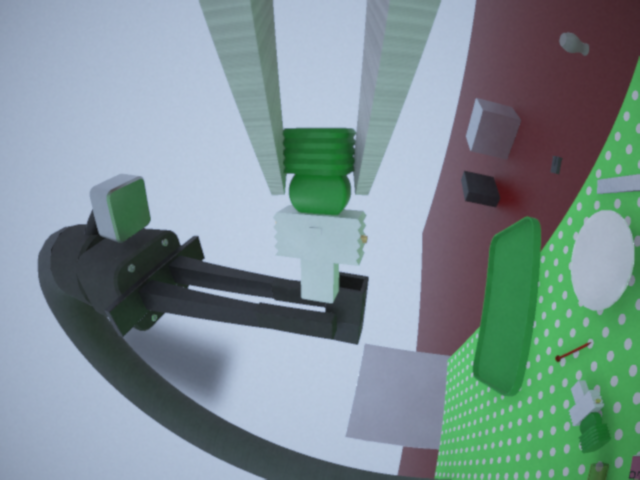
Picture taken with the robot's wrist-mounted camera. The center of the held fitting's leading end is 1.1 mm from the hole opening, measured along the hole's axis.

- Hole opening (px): (347, 281)
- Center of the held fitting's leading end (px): (320, 295)
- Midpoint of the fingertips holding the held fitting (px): (320, 182)
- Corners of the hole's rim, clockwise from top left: (335, 272), (364, 277), (360, 289), (330, 284)
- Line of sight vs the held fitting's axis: 58.7°
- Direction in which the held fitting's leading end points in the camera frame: [0.00, 0.94, 0.35]
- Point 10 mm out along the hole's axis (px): (349, 263)
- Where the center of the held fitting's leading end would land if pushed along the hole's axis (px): (320, 297)
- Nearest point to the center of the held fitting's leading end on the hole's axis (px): (348, 279)

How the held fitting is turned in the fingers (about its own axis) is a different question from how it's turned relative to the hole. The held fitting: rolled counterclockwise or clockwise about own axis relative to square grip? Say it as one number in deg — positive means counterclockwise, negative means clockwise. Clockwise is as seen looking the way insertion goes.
-17.1

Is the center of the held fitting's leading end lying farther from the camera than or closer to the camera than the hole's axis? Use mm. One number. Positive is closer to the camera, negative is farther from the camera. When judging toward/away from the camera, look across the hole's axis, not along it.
+12.4

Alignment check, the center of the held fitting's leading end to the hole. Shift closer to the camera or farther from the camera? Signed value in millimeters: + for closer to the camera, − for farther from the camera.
-12.4

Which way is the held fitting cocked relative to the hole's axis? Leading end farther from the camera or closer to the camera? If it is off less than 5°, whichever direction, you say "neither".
Closer

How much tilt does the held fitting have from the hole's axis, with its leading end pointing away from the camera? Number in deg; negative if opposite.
-8.6

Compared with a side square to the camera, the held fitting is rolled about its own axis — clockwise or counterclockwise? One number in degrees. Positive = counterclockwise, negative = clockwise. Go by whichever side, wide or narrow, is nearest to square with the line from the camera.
-17.0
